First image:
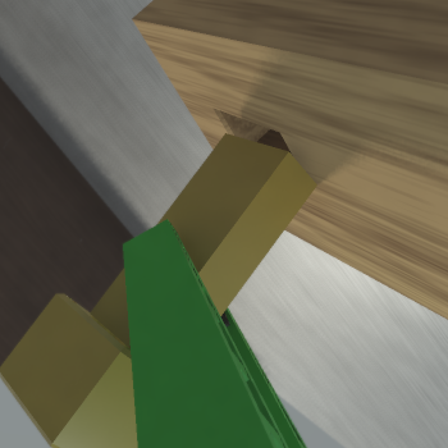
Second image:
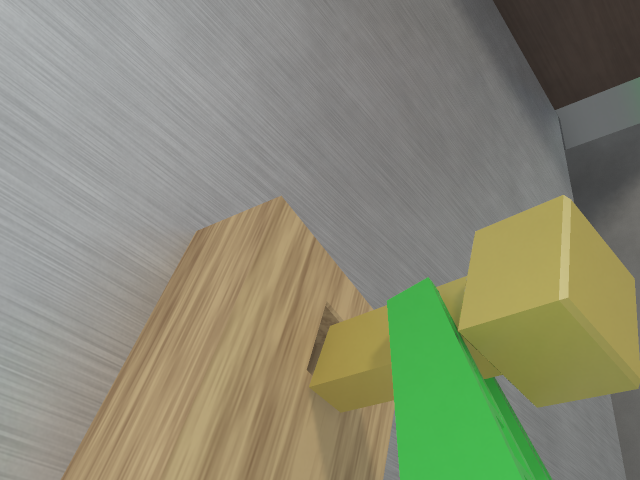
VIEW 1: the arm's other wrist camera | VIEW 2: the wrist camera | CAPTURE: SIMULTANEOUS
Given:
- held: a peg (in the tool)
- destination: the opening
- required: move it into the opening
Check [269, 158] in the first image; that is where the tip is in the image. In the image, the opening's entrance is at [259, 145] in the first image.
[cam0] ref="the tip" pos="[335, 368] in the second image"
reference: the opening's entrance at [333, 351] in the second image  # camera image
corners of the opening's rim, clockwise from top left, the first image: [216, 111], [278, 134], [305, 182], [242, 154]
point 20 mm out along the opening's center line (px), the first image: [190, 208]
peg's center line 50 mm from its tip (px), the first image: [122, 355]
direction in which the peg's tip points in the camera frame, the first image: [0.61, -0.79, 0.08]
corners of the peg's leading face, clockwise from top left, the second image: [329, 325], [359, 351], [340, 412], [308, 387]
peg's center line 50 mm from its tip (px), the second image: [511, 315]
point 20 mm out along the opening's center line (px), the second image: [401, 335]
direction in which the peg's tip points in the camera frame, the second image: [-0.68, 0.34, 0.65]
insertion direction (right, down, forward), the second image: [-0.80, 0.28, 0.52]
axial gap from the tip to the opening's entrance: 1.8 mm
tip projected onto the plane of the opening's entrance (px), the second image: [329, 369]
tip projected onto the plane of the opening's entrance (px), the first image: [276, 152]
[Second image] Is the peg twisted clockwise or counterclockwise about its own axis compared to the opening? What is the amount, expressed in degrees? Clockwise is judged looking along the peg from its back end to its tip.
0 degrees
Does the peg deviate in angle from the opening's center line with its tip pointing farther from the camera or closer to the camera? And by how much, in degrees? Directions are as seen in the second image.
farther, 10 degrees
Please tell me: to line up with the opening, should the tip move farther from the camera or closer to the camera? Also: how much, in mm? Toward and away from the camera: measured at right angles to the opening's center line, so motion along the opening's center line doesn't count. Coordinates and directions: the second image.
farther, 3.8 mm
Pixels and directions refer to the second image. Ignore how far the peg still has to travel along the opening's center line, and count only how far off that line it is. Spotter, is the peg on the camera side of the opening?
Yes
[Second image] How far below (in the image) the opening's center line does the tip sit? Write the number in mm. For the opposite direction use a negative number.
4.0
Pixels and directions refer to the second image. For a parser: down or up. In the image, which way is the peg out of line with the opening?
down
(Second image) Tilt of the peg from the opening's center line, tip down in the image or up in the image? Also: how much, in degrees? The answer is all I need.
down, 3 degrees
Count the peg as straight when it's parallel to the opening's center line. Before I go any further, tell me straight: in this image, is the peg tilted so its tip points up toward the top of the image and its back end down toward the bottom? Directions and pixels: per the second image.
No
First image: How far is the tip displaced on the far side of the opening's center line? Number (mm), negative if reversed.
-4.3
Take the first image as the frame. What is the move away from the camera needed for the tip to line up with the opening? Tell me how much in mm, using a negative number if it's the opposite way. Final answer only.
4.3
